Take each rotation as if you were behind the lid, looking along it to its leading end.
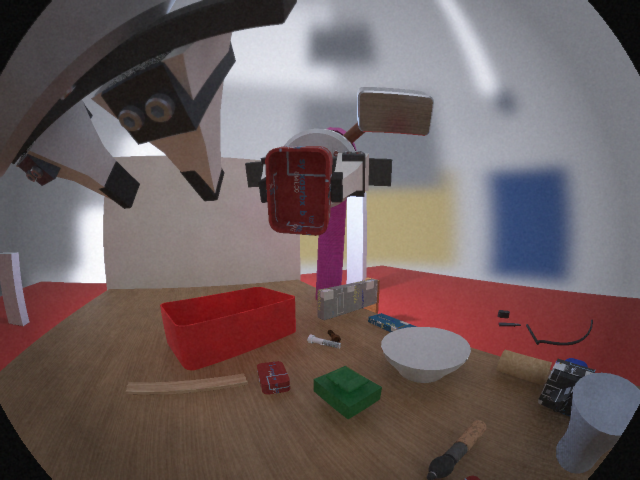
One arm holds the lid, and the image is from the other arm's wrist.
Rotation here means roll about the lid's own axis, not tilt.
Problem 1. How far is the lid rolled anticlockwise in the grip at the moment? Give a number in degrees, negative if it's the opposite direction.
+3.4
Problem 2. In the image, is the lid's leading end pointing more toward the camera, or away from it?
Toward
